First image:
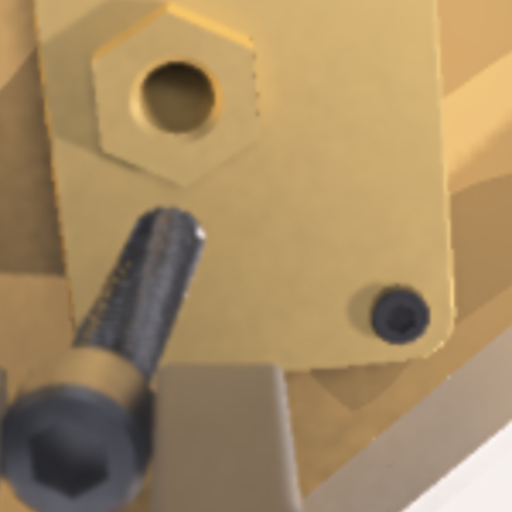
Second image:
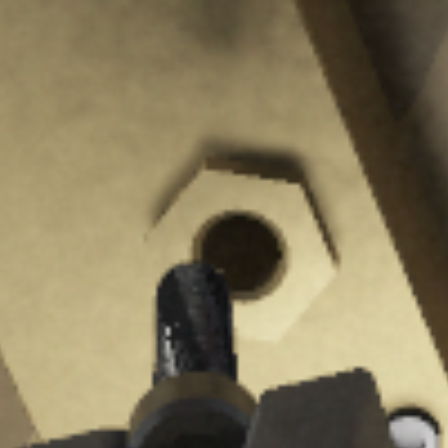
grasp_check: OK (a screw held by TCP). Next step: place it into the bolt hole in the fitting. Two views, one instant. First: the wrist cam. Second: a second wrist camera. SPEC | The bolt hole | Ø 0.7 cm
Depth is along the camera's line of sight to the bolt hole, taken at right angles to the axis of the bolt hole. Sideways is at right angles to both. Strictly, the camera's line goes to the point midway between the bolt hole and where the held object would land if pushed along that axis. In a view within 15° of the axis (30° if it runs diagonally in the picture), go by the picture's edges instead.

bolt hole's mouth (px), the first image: (176, 100)
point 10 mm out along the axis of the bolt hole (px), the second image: (225, 294)
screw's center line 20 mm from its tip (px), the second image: (195, 383)
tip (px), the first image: (168, 238)
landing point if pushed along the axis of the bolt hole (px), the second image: (228, 209)
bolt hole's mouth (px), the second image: (240, 256)
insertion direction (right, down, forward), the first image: [-0.02, -0.26, 0.96]
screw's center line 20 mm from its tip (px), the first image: (120, 345)

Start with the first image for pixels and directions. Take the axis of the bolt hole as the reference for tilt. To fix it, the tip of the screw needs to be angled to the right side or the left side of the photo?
It needs to be angled to the left side.
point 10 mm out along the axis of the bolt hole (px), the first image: (174, 136)
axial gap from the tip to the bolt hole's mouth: 22.4 mm
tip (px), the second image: (193, 295)

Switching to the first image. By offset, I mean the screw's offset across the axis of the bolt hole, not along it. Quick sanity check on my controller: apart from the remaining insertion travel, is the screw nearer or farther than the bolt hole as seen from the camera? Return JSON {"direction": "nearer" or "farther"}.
{"direction": "farther"}
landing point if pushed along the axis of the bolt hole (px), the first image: (173, 145)
